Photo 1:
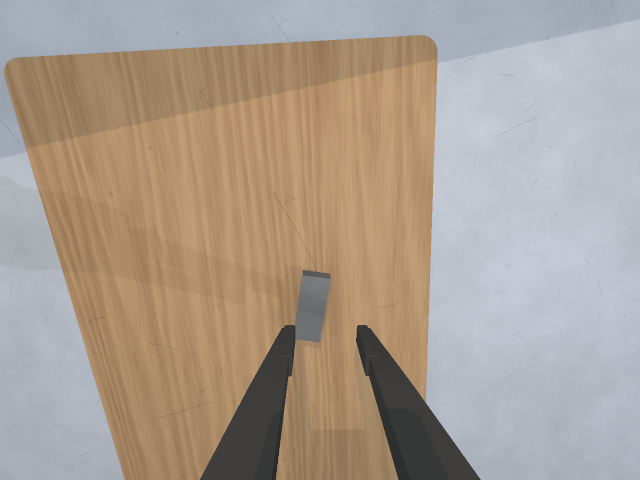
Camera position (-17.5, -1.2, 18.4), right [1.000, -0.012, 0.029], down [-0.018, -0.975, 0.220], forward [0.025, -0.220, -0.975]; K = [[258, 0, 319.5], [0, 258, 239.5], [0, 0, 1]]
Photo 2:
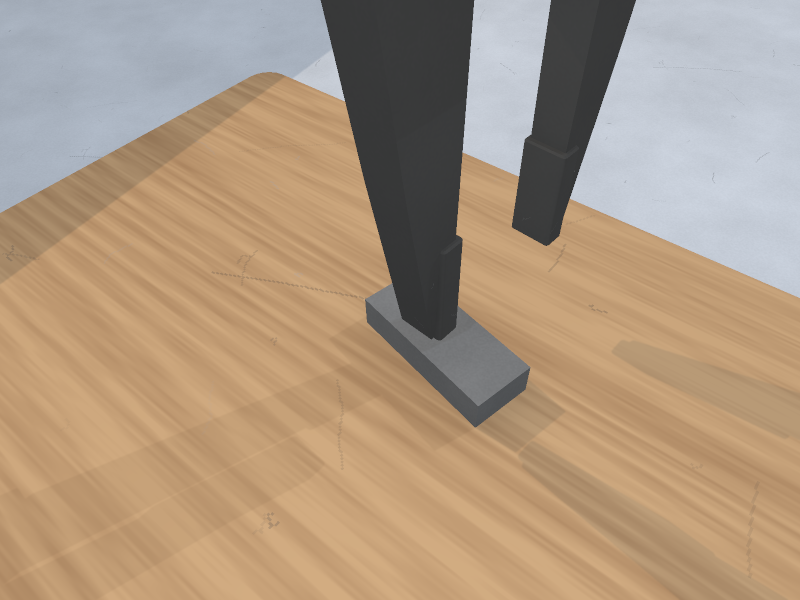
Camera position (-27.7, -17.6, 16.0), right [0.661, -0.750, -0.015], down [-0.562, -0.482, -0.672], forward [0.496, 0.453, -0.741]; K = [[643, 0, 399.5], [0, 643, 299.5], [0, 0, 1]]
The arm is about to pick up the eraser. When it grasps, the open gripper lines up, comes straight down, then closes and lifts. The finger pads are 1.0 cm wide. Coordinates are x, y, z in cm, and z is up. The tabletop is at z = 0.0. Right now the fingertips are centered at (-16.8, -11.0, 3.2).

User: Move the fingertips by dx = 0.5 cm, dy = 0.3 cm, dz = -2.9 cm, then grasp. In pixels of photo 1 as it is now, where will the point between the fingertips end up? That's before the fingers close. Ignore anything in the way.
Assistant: (330, 308)

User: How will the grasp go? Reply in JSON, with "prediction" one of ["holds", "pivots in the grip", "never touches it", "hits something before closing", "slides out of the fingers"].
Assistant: {"prediction": "hits something before closing"}
